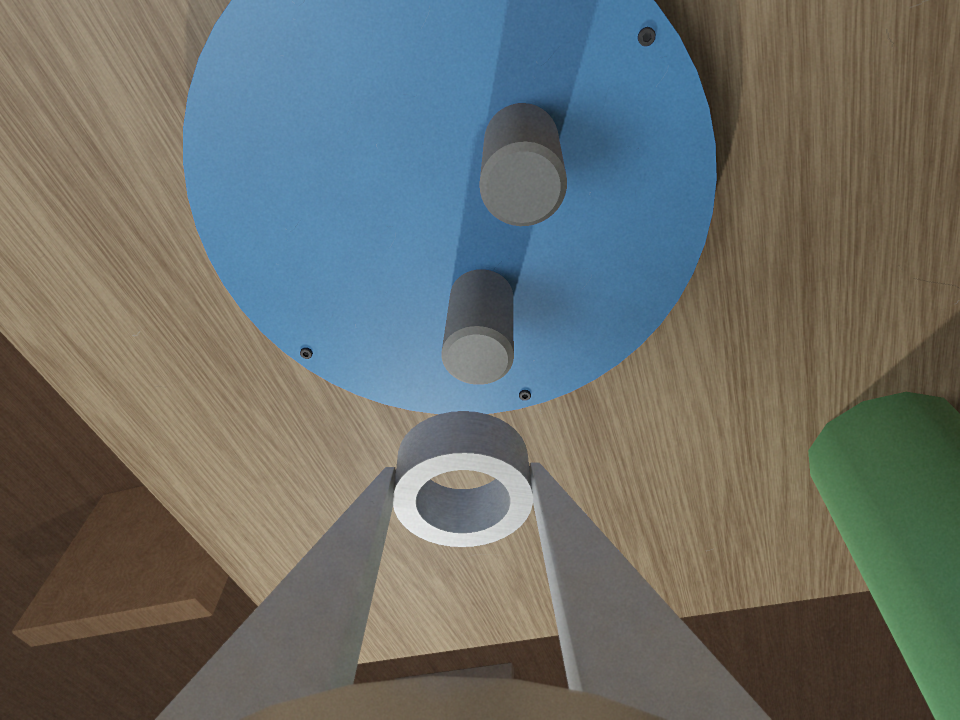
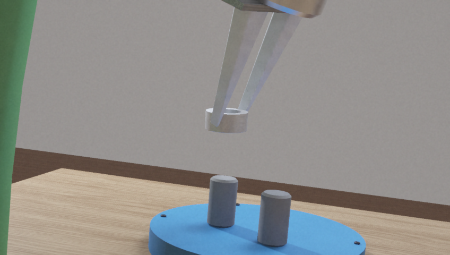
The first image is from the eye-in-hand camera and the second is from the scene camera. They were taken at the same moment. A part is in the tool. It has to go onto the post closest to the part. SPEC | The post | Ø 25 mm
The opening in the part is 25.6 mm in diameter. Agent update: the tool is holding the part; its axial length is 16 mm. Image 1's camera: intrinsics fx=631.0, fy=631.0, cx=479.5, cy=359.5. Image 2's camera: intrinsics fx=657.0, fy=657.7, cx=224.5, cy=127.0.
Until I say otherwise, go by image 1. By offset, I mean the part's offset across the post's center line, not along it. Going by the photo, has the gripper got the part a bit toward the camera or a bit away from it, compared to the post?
A bit away from the camera, 4.2 mm.
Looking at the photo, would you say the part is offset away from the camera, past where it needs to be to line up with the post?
Yes
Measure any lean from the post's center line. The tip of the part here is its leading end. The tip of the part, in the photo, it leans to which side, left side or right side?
left
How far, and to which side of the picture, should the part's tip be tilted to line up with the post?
4° to the right
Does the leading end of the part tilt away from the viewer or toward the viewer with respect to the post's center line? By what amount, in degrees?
0°
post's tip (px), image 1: (477, 359)
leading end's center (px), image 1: (462, 459)
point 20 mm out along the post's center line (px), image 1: (474, 397)
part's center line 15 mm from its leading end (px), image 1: (463, 499)
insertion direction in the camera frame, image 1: [0.04, -0.60, 0.80]
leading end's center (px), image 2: (226, 129)
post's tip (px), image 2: (224, 177)
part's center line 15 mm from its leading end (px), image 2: (226, 112)
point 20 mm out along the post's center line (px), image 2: (226, 155)
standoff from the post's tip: 4.31 cm
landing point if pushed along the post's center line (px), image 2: (222, 176)
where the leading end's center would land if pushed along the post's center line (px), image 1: (470, 369)
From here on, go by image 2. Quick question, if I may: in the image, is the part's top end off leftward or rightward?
It is off 2° leftward.
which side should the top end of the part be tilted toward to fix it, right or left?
right
